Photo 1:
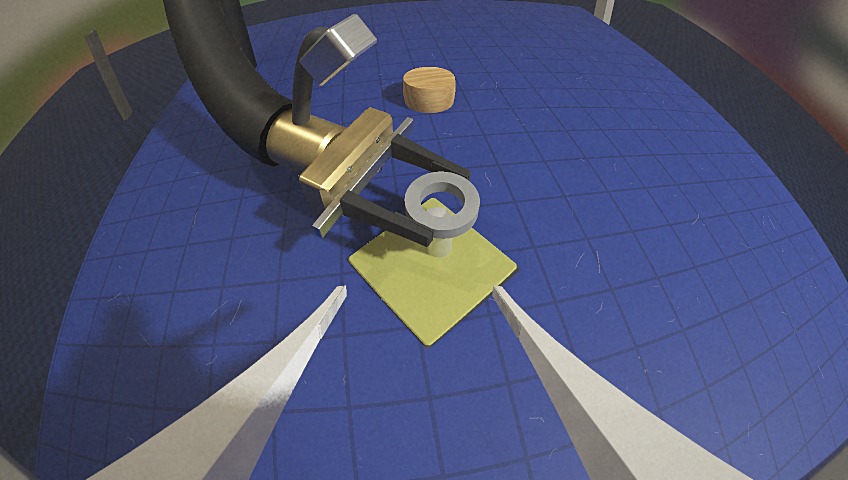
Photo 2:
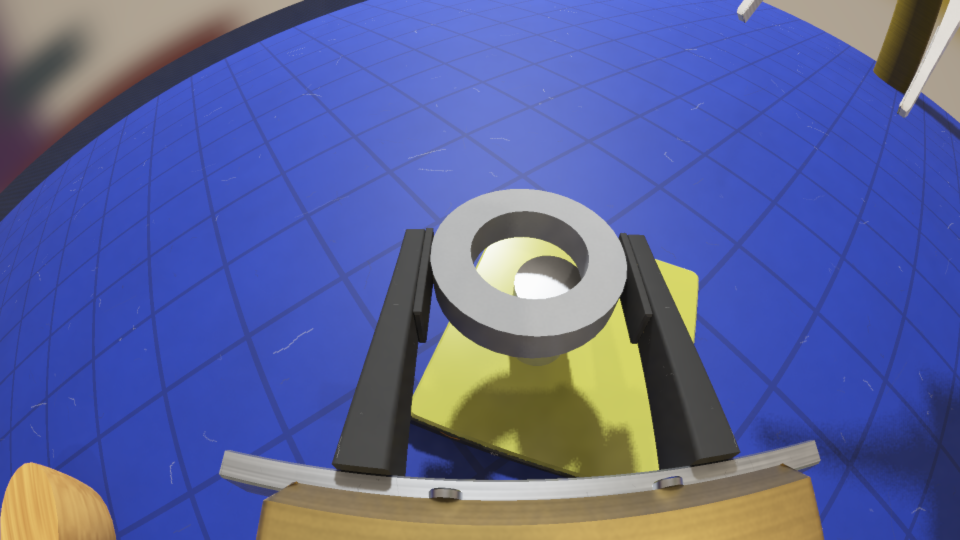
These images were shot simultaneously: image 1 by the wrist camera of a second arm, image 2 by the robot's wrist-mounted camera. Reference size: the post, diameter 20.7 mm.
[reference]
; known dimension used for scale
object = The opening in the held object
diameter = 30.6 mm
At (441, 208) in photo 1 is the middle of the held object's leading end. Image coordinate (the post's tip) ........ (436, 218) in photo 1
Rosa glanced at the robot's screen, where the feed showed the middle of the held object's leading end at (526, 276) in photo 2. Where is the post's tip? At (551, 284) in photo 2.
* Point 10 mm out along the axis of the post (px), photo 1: (436, 209)
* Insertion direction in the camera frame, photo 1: [0.08, 0.59, 0.81]
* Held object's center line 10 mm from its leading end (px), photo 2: (530, 251)
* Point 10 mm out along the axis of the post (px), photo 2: (556, 262)
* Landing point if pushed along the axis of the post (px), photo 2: (525, 283)
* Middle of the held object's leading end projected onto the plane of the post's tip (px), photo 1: (442, 211)
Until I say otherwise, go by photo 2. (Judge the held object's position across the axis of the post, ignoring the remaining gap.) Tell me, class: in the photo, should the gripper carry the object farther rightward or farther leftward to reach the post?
It should carry it farther rightward.
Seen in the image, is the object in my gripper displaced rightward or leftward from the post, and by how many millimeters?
Leftward, 7.1 mm
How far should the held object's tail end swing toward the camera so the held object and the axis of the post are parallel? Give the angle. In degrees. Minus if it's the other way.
4
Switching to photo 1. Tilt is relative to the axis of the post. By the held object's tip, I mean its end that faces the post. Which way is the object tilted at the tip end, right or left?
Left
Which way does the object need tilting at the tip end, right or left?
Right
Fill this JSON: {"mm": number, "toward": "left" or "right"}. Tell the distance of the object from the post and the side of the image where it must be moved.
{"mm": 3.9, "toward": "left"}
